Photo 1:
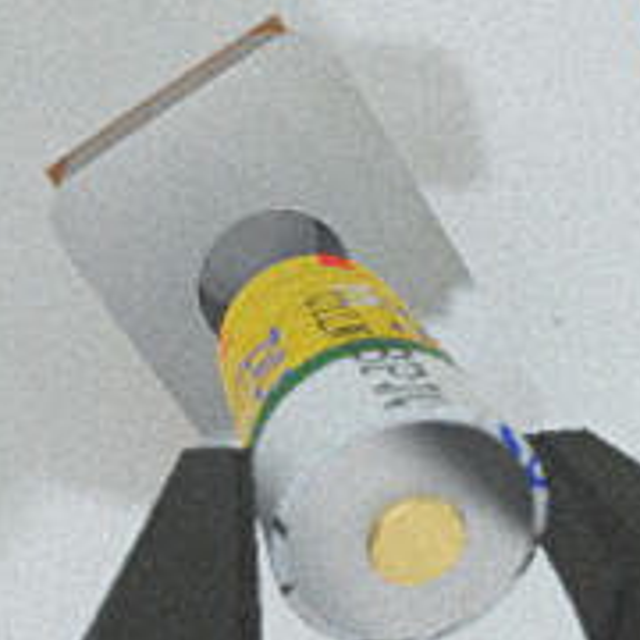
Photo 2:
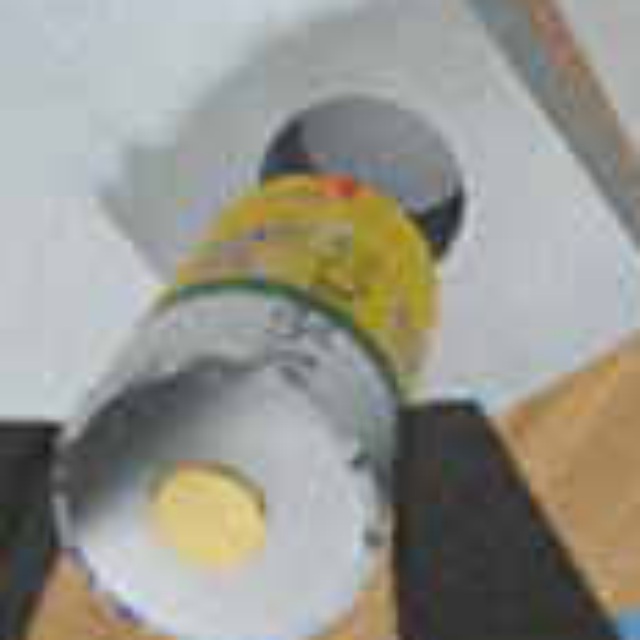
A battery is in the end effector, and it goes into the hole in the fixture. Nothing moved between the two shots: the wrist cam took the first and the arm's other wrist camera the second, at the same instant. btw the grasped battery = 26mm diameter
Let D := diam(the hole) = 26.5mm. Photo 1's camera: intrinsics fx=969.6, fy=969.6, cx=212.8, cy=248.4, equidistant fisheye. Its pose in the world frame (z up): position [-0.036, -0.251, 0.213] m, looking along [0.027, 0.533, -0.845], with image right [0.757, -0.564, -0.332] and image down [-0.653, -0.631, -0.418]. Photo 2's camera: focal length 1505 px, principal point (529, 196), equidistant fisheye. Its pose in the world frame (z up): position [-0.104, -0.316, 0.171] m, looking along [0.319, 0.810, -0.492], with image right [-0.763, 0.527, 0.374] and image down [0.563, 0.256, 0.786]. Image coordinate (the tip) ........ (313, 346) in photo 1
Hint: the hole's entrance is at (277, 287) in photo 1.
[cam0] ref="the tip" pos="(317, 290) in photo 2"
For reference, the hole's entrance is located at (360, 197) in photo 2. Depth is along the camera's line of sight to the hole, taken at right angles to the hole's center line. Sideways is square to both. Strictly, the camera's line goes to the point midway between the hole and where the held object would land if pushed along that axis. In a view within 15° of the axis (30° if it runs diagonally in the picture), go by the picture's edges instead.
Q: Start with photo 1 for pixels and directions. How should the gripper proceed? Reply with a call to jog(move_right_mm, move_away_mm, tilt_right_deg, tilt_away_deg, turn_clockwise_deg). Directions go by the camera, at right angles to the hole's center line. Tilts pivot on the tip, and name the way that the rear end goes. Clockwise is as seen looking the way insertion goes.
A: jog(-0.1, 0.2, 1, -1, 0)

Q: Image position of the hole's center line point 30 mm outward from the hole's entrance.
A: (311, 344)

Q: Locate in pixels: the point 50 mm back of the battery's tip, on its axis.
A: (414, 538)

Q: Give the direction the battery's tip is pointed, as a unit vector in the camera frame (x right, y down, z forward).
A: [-0.09, -0.25, 0.96]

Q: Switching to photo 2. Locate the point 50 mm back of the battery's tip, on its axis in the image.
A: (210, 513)

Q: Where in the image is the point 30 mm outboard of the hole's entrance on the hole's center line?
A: (319, 283)

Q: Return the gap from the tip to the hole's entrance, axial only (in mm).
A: 31 mm

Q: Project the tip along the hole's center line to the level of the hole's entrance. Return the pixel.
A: (360, 198)

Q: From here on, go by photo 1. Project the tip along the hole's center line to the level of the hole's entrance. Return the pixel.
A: (277, 286)
